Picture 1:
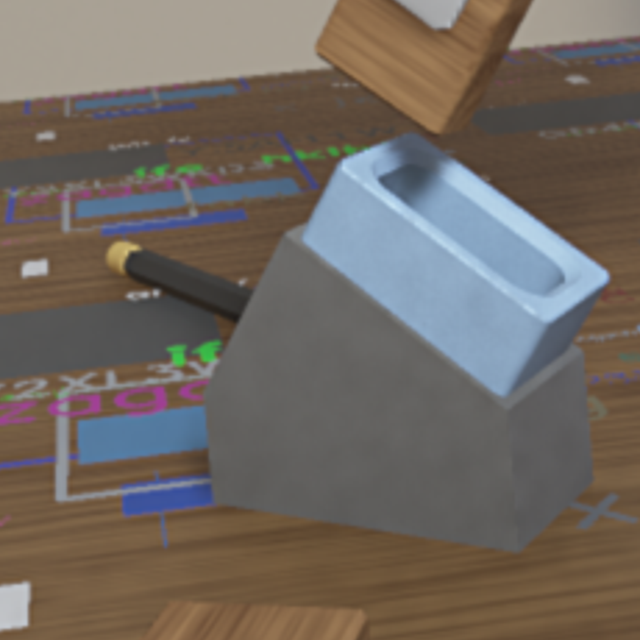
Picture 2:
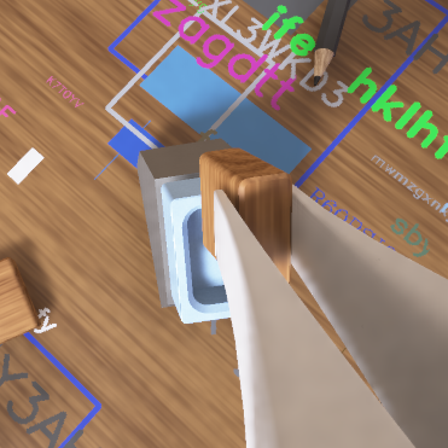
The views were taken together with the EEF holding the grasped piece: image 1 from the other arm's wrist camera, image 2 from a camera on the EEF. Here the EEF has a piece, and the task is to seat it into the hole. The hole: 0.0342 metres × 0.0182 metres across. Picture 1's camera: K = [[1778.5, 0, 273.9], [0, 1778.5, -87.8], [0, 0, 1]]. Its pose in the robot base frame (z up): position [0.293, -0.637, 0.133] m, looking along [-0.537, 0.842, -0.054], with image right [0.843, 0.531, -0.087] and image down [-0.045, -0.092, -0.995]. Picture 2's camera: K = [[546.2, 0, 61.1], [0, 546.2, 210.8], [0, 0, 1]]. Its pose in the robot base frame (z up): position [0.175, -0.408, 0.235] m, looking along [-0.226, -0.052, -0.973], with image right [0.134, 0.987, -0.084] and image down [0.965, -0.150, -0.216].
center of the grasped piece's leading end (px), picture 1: (387, 91)
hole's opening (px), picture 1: (475, 219)
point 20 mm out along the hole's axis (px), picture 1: (529, 123)
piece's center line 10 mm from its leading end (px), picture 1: (412, 42)
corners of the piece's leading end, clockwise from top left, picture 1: (314, 53), (343, 49), (461, 130), (433, 137)
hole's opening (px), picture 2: (220, 258)
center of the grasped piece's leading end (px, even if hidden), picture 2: (221, 198)
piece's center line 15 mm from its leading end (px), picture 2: (243, 216)
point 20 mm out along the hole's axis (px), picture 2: (240, 290)
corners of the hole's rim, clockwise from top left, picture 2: (187, 212), (248, 203), (252, 302), (195, 310)
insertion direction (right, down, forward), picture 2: [-0.01, -0.36, 0.93]
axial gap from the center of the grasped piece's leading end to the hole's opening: 10.1 mm
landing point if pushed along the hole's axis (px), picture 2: (212, 187)
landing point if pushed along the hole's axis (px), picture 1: (362, 139)
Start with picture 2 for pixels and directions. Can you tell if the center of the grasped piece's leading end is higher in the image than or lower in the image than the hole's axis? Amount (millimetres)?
23.6 mm higher
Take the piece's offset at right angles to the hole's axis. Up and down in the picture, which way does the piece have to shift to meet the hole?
Down
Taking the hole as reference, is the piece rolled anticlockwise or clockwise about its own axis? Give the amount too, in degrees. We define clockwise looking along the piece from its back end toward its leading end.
2° clockwise
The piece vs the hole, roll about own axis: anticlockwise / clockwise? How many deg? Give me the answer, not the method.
2° clockwise
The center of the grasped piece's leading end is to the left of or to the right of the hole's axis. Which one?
left
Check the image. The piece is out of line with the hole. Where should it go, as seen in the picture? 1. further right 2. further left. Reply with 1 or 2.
1
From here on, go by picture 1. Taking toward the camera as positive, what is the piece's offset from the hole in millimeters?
-6.1 mm
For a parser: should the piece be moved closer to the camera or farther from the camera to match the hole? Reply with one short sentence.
It should be moved closer to the camera.
